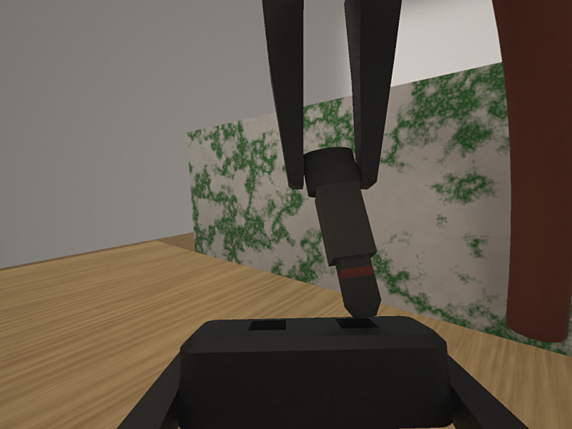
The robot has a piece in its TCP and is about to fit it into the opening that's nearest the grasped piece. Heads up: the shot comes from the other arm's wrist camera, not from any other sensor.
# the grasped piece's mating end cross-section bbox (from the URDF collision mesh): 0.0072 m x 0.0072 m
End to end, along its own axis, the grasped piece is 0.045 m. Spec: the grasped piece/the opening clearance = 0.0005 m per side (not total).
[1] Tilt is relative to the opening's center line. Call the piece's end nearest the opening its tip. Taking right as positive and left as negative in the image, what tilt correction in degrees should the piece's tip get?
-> -11°
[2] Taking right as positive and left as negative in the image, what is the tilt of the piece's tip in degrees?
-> 11°
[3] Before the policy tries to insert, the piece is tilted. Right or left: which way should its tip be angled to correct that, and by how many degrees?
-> Left, 11 degrees
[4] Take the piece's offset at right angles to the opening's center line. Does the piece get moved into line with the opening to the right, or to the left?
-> left
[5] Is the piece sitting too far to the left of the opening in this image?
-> No
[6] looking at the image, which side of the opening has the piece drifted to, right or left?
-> right
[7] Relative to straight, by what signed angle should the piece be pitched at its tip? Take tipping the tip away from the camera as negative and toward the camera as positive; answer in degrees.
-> -14°
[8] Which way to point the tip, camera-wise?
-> Away from the camera.
